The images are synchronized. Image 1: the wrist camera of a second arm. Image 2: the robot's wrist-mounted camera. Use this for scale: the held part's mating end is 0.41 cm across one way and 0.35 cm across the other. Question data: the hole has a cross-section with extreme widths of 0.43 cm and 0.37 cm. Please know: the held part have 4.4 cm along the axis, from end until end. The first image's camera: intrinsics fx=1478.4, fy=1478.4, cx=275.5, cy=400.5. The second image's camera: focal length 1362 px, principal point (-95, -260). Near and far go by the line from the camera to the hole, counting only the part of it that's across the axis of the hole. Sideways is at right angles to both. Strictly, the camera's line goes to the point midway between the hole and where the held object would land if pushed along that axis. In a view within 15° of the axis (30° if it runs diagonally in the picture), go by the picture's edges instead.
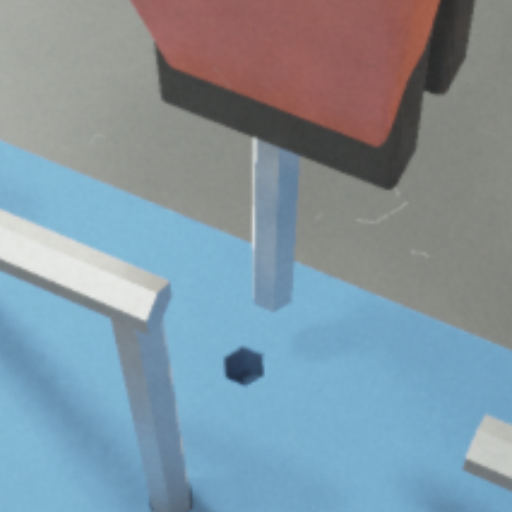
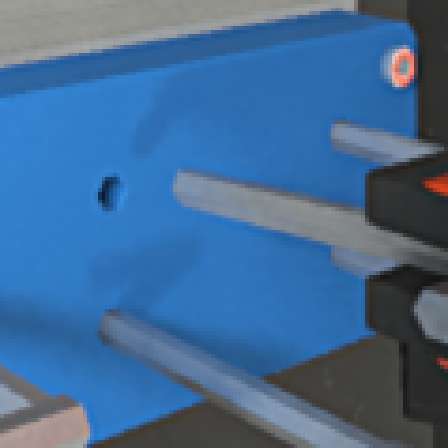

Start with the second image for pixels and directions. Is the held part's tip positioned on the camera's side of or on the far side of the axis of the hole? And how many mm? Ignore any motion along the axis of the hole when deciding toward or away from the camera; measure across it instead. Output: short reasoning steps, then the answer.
The second image: tip at (184, 185), hole at (112, 193)
The first image: tip at (271, 295), hole at (244, 366)
Let g be the gap along the axis, d the offset away from the second image's camera, and s the offset downward in the second image
s ≈ -3.5 mm
In the second image it looks 7.0 mm out along the axis: 0.72 g + 0.69 d + 0.01 s = 7.0
In the first image it looks 6.3 mm out along the axis: 0.46 g - 0.72 d - 0.52 s = 6.3
Solving: g = 9.8 mm, d = 0.0 mm
Answer: 0.0 mm

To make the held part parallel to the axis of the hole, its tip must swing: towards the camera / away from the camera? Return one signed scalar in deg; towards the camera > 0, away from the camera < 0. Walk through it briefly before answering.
If it were straight, the held part would be seen about 49° from end-on
It's seen about 46° from end-on
Its rear end leans 49 - 46 = 3° towards the camera, so its tip points away from the camera
Answer: +3

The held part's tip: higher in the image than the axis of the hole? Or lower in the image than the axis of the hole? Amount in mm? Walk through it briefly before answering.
Tip at (184, 185), hole at (112, 193)
Gap along the axis ≈ 9.7 mm
Pushed straight in, it lands at (122, 163)
Its miss has a component of 31.7 px up in the image
Scale that way ≈ 9.0 px/mm
Offset = 31.7 / 9.0 = 3.5 mm
Answer: higher, 3.5 mm
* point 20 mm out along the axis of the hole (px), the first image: (238, 257)
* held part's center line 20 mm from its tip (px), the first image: (276, 150)
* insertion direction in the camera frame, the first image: [0.01, 0.44, 0.90]
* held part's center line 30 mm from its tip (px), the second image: (422, 244)
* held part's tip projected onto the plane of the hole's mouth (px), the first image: (272, 346)

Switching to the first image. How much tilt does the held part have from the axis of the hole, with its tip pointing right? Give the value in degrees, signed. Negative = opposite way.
-2

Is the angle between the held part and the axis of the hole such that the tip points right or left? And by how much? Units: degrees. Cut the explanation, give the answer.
left, 2°
